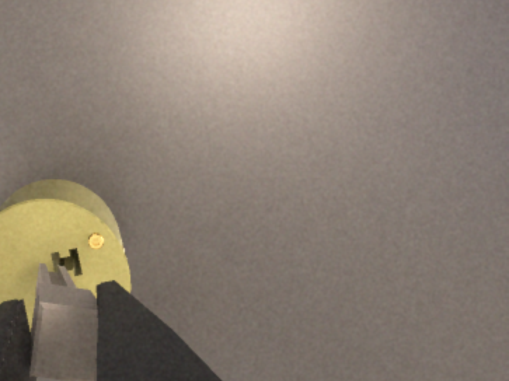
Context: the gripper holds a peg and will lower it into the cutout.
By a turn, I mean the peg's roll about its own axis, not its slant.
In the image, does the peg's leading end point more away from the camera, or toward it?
Away

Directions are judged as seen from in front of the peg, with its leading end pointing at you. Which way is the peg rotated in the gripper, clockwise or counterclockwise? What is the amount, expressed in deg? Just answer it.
19° counterclockwise

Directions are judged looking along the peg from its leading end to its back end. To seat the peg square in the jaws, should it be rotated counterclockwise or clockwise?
Clockwise

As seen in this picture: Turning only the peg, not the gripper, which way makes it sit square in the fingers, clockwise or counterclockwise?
Counterclockwise
